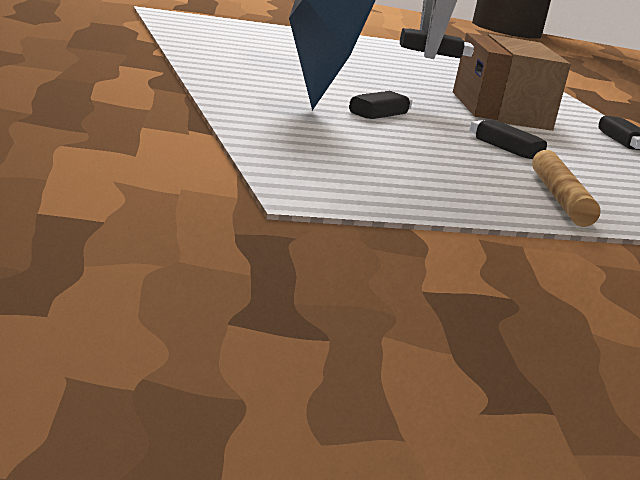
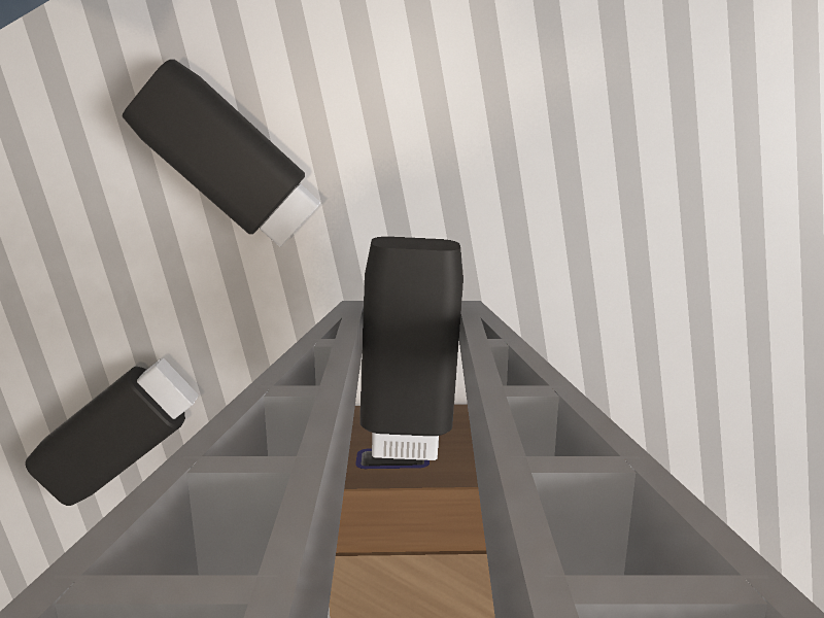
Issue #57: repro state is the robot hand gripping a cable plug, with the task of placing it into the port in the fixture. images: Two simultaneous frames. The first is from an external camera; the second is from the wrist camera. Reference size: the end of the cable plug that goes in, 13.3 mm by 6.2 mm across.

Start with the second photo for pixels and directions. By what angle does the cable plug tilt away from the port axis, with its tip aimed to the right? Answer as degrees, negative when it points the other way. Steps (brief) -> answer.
Tip at (404, 452)
30 mm back along its center line: (412, 313)
If it were straight, that would be at (401, 312)
The difference has a component of 10.7 px to the right
At about 5.19 px/mm, that's 10.7 / 5.19 = 2.1 mm
Its tail end leans asin(2.1 / 30) = 4° that way, so its tip points to the left
So: -4

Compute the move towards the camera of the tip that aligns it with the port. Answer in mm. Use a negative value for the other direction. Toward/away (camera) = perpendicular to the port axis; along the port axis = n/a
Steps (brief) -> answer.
The second photo: tip at (404, 452), port at (392, 458)
The first photo: tip at (471, 49), port at (479, 67)
Let g be the gap along the axis, d the offset away from the second photo's camera, and s the offset to the right in the second photo
s ≈ 2.5 mm
In the second photo it looks 1.1 mm out along the axis: 0.88 g + 0.48 d = 1.1
In the first photo it looks -10.0 mm across the axis (down is positive): 0.99 d - 0.16 s = -10.0
Solving: g = 6.5 mm, d = -9.7 mm
So: -9.7

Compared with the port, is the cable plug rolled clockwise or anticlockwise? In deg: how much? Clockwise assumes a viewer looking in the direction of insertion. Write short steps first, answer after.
Across its tip, its midline runs from (372, 450) to (436, 453)
Matched to the port, that would run from (372, 450) to (436, 453)
So it's rolled about 0°
So: 0 degrees
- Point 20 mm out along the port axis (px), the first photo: (448, 62)
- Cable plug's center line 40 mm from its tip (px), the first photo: (408, 38)
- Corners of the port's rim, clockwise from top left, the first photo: (477, 60), (483, 65), (480, 75), (475, 70)
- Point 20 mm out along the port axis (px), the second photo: (390, 373)
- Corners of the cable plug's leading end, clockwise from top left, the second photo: (372, 443), (436, 446), (437, 461), (371, 458)
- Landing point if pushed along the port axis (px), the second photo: (405, 480)
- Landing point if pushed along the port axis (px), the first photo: (481, 51)
